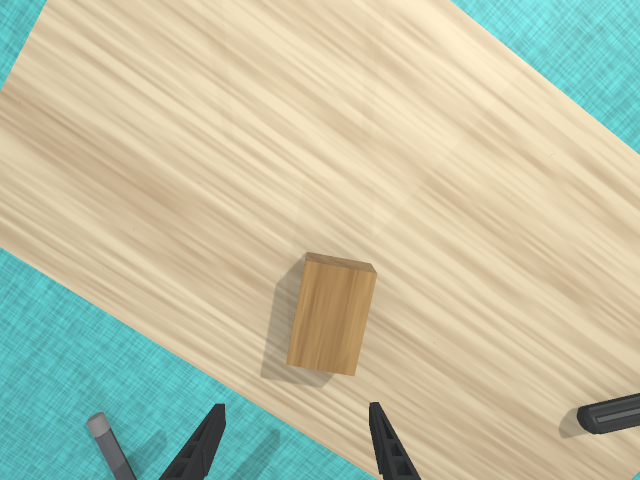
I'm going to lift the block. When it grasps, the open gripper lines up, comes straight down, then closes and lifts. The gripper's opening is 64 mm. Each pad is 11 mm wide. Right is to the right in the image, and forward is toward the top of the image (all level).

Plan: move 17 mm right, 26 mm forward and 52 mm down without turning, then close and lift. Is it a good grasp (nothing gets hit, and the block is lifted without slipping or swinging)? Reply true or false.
true
